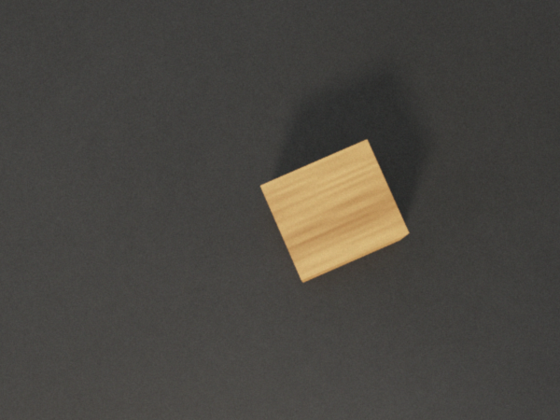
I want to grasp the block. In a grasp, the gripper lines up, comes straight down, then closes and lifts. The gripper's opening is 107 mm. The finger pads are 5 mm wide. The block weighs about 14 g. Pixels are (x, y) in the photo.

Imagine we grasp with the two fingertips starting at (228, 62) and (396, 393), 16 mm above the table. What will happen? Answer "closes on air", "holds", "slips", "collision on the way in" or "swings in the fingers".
holds
